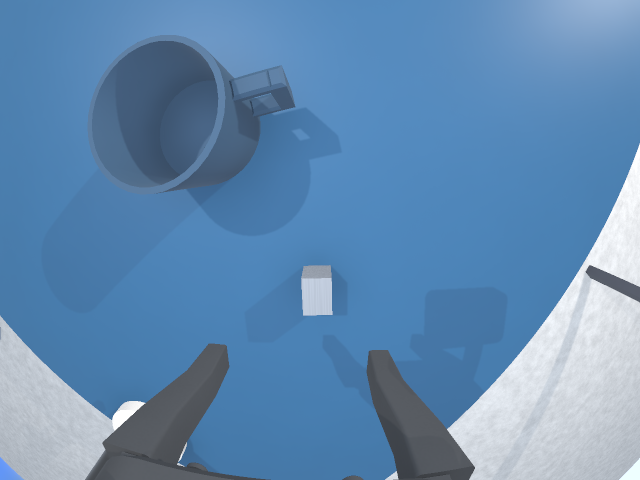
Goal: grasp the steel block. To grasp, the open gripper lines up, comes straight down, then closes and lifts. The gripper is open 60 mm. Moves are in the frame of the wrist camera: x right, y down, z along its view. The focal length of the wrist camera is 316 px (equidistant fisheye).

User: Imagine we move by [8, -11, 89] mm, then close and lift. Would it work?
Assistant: Yes

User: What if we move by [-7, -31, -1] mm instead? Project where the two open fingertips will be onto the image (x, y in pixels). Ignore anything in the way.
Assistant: [207, 286] and [352, 291]

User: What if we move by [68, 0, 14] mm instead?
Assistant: [379, 346] and [491, 340]
